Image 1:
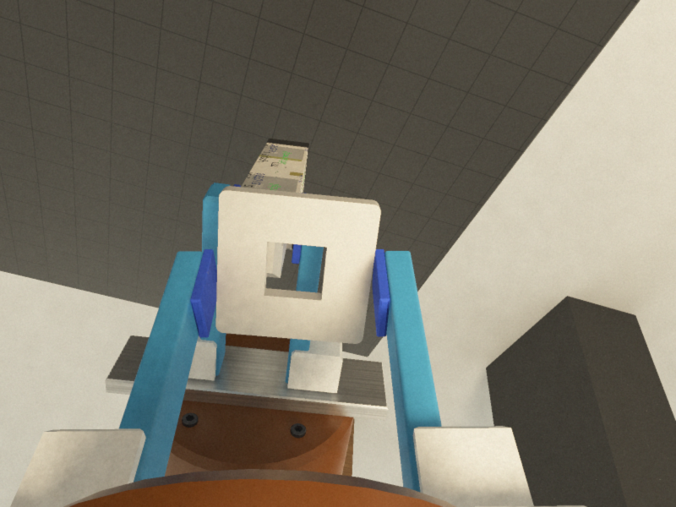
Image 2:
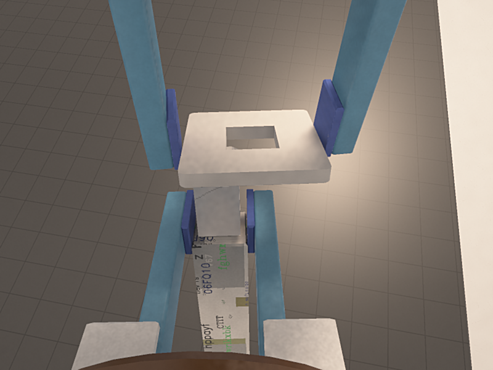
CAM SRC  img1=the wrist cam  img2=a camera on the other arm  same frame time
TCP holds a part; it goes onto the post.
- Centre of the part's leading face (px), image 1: (295, 265)
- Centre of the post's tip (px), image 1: (255, 255)
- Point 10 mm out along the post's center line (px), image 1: (250, 271)
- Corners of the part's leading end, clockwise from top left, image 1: (222, 184), (380, 200), (361, 336), (218, 324)
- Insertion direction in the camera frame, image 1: [-0.02, -0.37, 0.93]
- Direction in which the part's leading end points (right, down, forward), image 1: [-0.02, -0.37, 0.93]
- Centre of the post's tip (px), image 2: (215, 154)
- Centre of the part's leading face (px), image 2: (251, 150)
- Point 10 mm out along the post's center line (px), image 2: (213, 122)
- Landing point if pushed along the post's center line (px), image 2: (251, 154)
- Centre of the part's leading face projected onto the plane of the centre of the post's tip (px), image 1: (296, 262)
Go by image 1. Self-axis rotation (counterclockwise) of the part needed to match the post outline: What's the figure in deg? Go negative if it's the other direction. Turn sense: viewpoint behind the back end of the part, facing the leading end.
-1
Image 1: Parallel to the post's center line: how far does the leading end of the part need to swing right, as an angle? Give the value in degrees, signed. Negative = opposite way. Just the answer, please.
0
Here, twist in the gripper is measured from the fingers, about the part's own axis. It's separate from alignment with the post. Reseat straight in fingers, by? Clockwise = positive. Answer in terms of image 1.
-6°
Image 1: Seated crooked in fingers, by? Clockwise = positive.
+6°
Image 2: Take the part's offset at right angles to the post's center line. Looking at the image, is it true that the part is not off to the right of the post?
No
